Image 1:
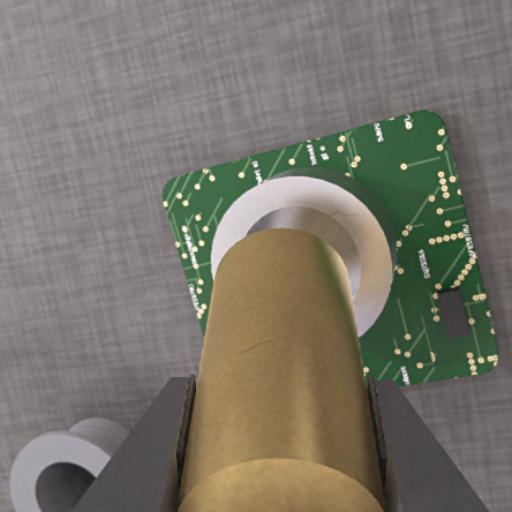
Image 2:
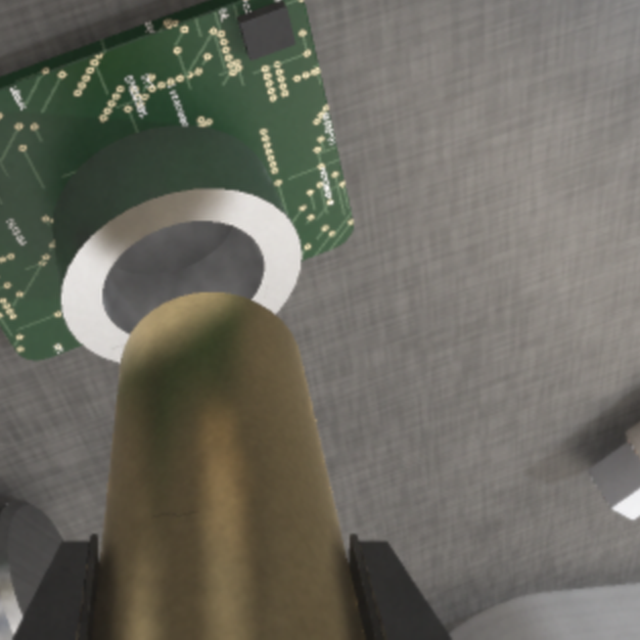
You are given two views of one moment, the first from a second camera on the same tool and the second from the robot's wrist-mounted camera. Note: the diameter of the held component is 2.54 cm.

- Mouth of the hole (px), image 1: (298, 267)
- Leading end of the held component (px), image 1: (281, 288)
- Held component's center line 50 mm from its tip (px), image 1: (280, 503)
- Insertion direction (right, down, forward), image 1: [0.27, -0.21, 0.94]
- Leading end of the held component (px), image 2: (210, 372)
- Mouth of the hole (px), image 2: (184, 283)
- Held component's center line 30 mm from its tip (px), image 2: (223, 571)
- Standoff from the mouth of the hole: 15.8 mm
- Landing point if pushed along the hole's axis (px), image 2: (184, 285)
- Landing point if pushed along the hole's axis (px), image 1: (298, 266)
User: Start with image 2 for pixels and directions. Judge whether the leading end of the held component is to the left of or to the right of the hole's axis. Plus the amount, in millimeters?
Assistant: Left, 0.1 mm
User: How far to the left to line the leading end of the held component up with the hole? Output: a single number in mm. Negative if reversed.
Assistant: -0.1
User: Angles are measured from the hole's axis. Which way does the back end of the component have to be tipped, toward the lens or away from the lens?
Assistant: Away from the lens
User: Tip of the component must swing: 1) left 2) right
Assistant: 1
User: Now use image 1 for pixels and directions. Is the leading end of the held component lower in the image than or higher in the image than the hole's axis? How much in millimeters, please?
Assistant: Higher, 0.3 mm
